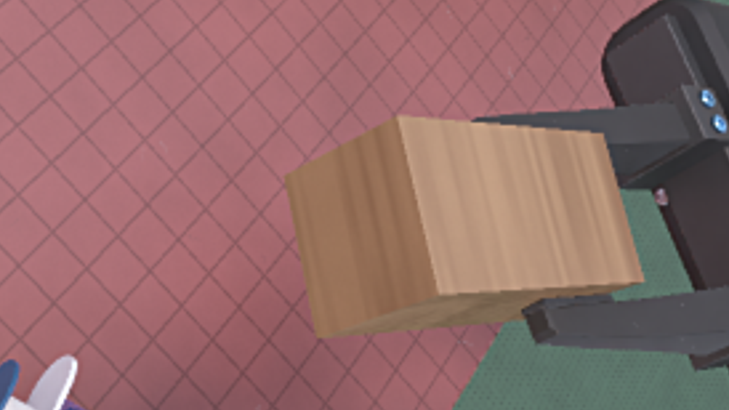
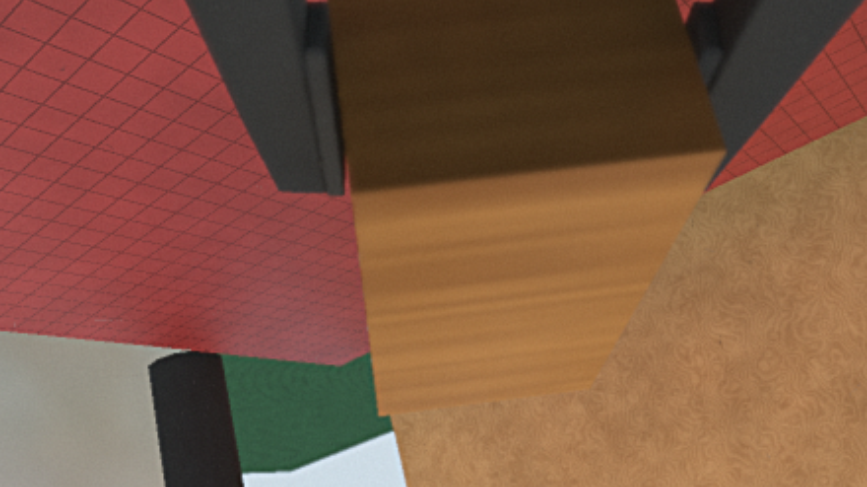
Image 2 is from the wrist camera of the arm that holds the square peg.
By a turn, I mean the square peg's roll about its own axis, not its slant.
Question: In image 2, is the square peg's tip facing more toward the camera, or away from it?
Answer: Away
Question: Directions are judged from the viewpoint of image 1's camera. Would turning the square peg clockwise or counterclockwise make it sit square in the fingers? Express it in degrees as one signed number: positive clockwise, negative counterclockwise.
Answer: -8
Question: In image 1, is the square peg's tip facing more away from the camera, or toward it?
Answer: Toward
